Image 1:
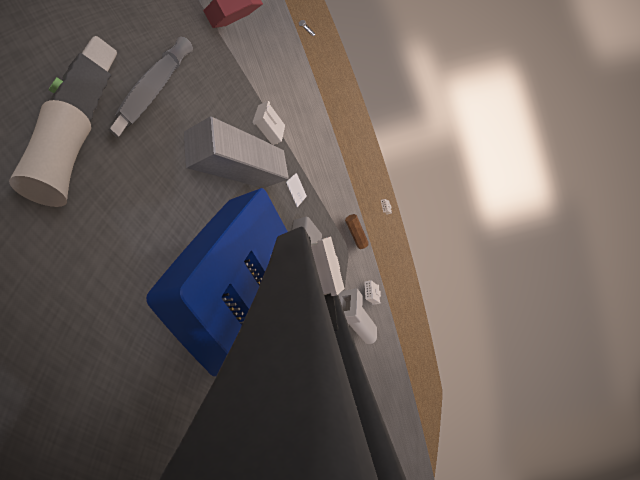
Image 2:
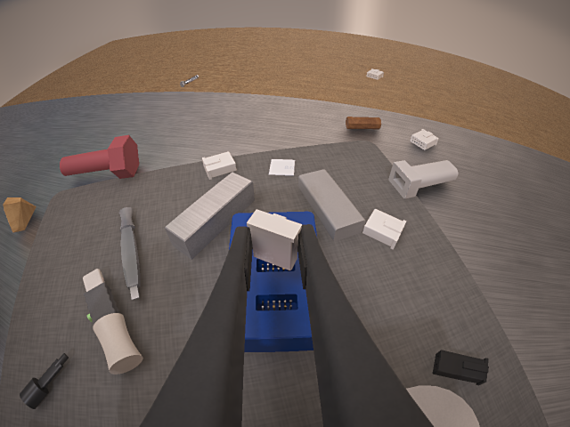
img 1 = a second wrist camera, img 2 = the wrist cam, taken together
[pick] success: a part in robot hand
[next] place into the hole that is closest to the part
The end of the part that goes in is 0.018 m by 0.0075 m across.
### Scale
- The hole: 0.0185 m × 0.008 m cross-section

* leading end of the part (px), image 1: (280,275)
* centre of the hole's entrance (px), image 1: (258,273)
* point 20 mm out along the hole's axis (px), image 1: (301,264)
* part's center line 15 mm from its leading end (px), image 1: (316,268)
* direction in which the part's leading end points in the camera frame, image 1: [-0.89, 0.21, 0.41]
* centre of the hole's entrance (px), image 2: (275,264)
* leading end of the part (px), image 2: (275,257)
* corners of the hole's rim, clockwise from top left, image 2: (256,258), (294,257), (295,271), (256,272)
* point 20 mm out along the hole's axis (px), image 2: (274,238)
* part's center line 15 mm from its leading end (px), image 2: (274,235)
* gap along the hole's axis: 12.6 mm
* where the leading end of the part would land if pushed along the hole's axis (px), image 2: (275,272)
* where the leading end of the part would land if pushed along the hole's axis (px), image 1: (254,280)
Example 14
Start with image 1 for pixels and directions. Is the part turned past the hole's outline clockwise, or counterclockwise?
clockwise
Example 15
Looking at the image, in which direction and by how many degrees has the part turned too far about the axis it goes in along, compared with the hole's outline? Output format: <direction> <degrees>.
clockwise 26
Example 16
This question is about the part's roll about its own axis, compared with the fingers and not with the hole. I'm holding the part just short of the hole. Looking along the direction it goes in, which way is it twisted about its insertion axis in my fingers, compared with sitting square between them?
Clockwise
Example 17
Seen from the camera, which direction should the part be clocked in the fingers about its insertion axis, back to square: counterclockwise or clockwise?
counterclockwise
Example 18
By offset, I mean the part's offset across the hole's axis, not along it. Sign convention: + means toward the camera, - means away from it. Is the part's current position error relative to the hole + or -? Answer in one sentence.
The error is +.
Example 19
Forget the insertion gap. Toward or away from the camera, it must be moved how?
Away from the camera
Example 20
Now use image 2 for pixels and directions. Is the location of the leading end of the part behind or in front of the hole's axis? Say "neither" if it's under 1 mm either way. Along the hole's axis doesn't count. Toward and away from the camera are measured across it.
in front
